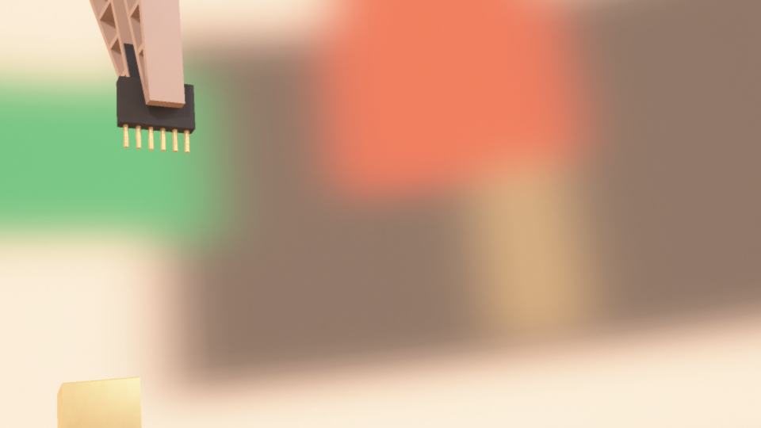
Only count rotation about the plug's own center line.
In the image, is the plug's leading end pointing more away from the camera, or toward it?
Toward
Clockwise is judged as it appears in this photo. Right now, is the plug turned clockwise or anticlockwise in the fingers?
Anticlockwise
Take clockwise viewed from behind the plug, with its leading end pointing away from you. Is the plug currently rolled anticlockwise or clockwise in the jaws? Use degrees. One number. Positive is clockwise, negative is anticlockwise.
+9
